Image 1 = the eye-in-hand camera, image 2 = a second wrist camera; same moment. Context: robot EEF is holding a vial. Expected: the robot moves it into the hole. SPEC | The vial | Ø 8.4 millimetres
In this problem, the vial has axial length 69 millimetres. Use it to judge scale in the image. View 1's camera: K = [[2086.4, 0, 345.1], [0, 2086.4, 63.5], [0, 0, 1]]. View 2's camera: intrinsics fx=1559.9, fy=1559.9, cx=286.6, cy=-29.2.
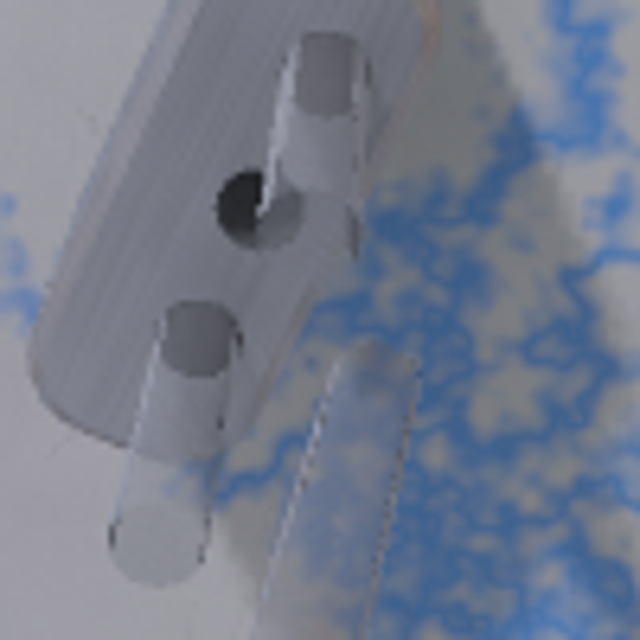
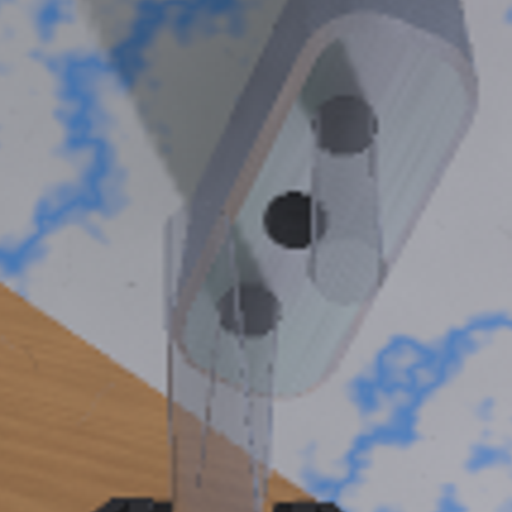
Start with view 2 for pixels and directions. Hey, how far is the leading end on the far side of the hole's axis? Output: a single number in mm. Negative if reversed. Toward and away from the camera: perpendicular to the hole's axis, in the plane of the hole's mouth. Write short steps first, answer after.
View 2: leading end at (197, 228), hole at (295, 220)
View 1: leading end at (376, 380), hole at (260, 210)
Let g be the gap along the axis, d the offset away from view 2's camera, and s the offset to the right in view 2
s ≈ -12.6 mm
In view 2 it looks 1.4 mm out along the axis: 0.48 g + 0.87 d + 0.05 s = 1.4
In view 1 it looks 13.9 mm out along the axis: 0.41 g - 0.91 d + 0.06 s = 13.9
Solving: g = 18.4 mm, d = -7.8 mm
Final answer: -7.8

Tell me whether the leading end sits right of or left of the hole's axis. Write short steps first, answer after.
Leading end at (197, 228), hole at (295, 220)
Gap along the axis ≈ 18.4 mm
Pushed straight in, it lands at (208, 161)
Its miss has a component of 92.4 px left
Scale that way ≈ 7.3 px/mm
Offset = 92.4 / 7.3 = 12.7 mm
Final answer: Left

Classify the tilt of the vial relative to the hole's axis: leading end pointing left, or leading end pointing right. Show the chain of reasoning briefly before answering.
Leading end at (197, 228)
50 mm back along its center line: (214, 490)
If it were straight, that would be at (155, 488)
The difference has a component of 58.7 px right
At about 10.54 px/mm, that's 58.7 / 10.54 = 5.6 mm
Its rear end leans asin(5.6 / 50) = 6° that way, so its leading end points left
Final answer: Left

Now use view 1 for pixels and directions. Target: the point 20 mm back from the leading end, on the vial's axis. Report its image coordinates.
(346, 492)

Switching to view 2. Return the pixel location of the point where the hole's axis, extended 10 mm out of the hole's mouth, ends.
(294, 258)

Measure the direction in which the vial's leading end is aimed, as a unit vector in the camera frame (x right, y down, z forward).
[-0.08, -0.35, 0.93]

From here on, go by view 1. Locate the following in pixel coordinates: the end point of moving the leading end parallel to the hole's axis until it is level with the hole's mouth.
(378, 292)
